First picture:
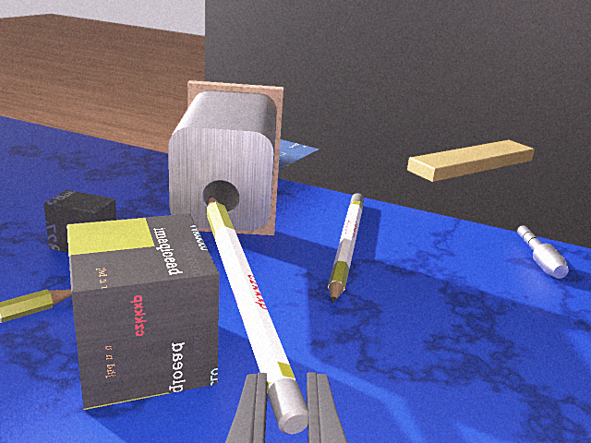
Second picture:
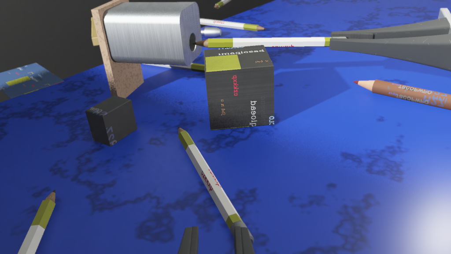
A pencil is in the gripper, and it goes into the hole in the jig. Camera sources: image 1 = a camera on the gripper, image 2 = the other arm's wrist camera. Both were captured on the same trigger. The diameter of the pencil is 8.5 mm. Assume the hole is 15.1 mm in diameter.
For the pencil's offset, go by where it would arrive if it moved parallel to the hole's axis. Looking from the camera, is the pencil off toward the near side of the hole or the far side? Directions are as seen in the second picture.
Near side
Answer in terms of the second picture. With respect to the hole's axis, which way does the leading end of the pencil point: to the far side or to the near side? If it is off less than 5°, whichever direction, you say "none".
near side
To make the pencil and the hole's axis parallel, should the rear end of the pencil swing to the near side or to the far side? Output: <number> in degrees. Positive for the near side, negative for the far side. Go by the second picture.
16
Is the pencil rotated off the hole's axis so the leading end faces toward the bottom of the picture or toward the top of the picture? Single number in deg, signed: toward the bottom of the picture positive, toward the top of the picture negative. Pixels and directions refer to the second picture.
2
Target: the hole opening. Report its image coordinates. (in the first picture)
(221, 197)
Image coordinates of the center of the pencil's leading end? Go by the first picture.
(210, 196)
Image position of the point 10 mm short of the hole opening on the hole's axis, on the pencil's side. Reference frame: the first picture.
(218, 206)
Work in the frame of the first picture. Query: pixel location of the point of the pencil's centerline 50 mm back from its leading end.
(233, 257)
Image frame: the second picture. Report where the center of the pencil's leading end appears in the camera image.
(192, 43)
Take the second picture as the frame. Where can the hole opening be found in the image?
(192, 42)
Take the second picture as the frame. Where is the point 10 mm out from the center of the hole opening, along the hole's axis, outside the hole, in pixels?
(203, 42)
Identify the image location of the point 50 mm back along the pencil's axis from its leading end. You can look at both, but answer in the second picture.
(252, 42)
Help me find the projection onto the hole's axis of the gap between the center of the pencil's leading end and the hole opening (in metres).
0.001 m
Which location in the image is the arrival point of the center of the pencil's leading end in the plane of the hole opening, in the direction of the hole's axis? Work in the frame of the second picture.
(190, 43)
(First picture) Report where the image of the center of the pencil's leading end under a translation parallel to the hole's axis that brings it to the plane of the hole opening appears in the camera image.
(210, 195)
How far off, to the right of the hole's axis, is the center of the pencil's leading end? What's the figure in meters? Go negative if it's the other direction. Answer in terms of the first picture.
-0.004
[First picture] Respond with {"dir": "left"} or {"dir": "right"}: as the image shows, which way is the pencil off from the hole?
{"dir": "left"}
